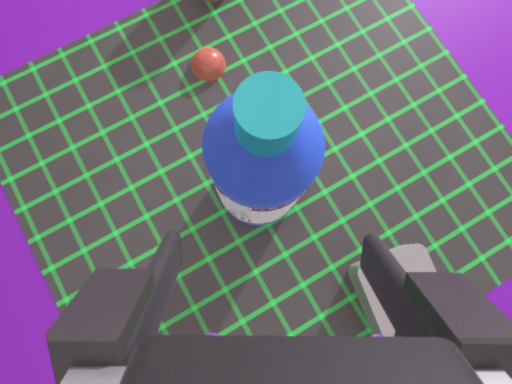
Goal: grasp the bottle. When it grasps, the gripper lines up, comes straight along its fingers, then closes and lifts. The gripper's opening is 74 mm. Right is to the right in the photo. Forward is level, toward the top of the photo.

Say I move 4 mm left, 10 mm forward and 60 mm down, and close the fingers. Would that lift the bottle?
No

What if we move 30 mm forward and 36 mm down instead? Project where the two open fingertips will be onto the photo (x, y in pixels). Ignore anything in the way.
(196, 192) and (335, 195)

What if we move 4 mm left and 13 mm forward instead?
(173, 217) and (348, 220)

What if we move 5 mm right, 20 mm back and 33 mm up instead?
(174, 309) and (411, 312)
